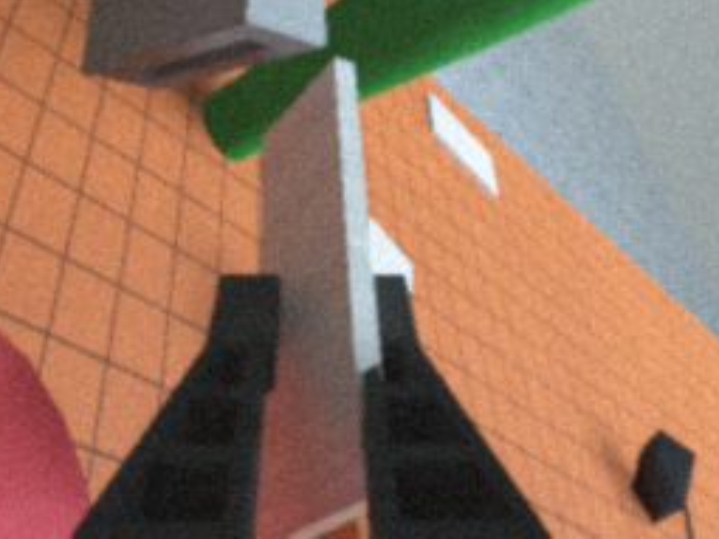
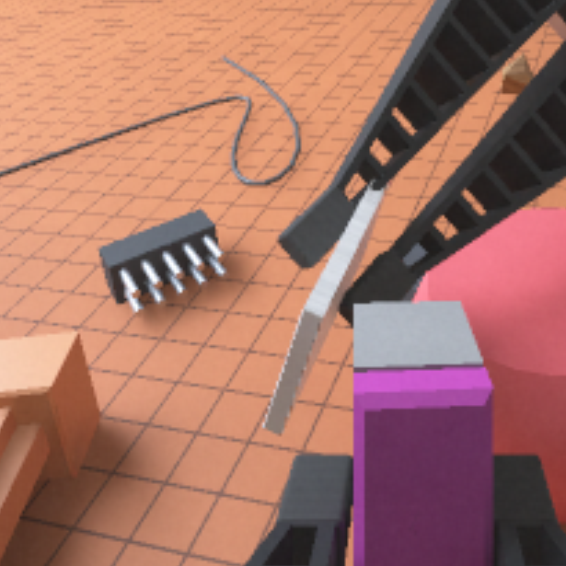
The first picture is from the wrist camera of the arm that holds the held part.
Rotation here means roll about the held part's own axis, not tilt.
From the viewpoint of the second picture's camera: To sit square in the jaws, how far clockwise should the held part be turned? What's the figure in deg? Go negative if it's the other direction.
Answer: 29
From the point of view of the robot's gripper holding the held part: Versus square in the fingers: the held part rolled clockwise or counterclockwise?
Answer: clockwise
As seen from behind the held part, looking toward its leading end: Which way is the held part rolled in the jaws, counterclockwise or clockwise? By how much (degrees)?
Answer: clockwise, 29 deg
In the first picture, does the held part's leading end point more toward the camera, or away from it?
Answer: away
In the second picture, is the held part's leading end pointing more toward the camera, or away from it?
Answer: toward
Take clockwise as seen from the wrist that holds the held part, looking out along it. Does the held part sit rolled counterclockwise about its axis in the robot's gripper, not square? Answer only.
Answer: no
